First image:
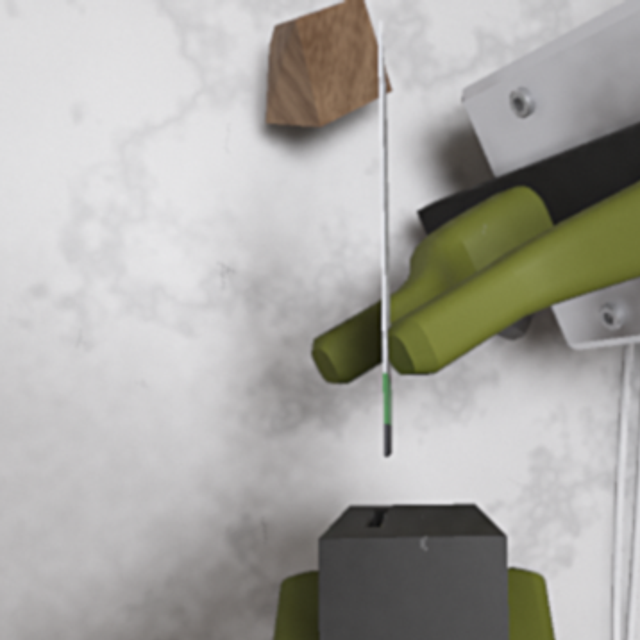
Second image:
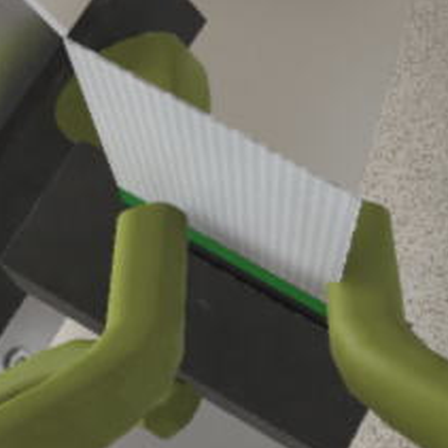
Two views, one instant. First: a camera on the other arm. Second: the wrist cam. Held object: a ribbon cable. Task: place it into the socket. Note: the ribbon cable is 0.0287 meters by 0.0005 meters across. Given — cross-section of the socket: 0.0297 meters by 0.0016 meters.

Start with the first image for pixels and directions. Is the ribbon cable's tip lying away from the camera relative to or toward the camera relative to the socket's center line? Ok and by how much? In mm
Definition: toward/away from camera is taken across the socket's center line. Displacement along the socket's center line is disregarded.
away, 0.6 mm
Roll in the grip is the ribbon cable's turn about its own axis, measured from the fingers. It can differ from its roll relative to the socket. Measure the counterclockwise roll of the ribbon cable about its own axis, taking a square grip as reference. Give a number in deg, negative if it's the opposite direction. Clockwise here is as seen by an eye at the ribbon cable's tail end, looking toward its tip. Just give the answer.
-31
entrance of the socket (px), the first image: [377, 516]
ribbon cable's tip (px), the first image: [388, 455]
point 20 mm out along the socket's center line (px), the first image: [375, 365]
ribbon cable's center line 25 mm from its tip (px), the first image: [386, 266]
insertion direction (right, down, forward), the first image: [0.01, 1.00, 0.01]
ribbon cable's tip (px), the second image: [226, 265]
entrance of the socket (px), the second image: [229, 267]
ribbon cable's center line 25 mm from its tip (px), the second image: [219, 207]
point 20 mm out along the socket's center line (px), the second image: [225, 225]
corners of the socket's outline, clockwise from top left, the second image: [136, 207], [333, 319], [327, 329], [130, 217]
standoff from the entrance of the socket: 8.1 mm
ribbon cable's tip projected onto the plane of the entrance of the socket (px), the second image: [227, 279]
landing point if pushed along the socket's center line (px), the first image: [389, 516]
